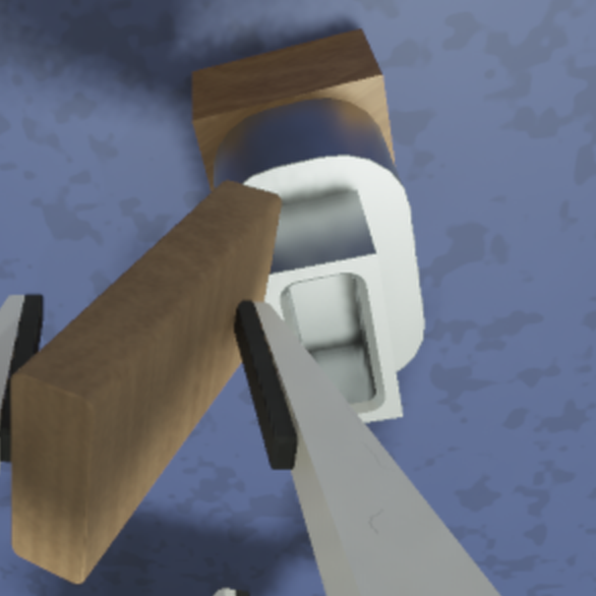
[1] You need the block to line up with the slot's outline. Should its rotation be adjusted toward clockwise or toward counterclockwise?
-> It should be adjusted toward counterclockwise.
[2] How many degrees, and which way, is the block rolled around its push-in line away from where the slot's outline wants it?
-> 19° clockwise.
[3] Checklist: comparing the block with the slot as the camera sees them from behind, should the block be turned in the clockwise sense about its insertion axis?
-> No
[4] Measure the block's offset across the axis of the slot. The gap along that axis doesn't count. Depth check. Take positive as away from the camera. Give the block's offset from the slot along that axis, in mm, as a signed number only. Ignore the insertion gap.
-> -21
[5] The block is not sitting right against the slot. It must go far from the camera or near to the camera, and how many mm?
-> Far from the camera, by 21 mm.
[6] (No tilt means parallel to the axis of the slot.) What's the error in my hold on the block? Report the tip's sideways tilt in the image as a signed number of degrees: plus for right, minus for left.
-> 22°
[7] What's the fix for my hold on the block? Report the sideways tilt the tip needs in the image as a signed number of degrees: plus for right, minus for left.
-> -22°
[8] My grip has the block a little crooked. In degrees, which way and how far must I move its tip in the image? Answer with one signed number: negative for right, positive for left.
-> 22°
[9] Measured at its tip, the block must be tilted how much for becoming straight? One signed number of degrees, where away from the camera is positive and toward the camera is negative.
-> -11°
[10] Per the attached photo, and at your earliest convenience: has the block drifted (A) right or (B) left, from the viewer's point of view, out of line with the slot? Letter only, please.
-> B
